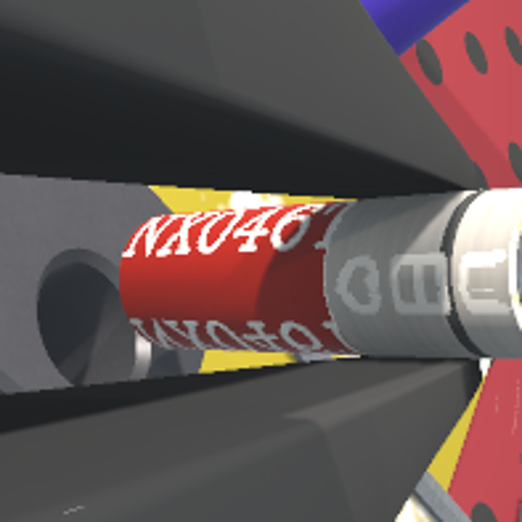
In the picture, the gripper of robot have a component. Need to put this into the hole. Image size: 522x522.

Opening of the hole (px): (95, 325)
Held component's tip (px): (168, 281)
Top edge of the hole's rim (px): (70, 260)
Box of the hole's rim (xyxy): [44, 258, 143, 393]
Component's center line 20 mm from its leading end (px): (298, 278)
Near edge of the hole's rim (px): (51, 344)
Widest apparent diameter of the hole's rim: 140 px
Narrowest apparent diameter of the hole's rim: 92 px
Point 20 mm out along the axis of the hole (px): (229, 270)
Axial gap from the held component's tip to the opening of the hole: 9 mm
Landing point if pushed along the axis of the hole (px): (112, 305)
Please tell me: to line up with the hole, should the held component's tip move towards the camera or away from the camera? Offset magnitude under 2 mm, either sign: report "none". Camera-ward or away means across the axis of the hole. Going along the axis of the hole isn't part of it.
Towards
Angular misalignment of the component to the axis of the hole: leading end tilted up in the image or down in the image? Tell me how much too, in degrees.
13 degrees up
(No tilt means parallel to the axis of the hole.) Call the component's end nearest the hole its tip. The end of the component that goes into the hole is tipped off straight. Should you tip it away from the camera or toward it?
toward
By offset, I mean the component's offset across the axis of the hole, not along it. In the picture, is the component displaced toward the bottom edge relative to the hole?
No
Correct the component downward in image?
Yes
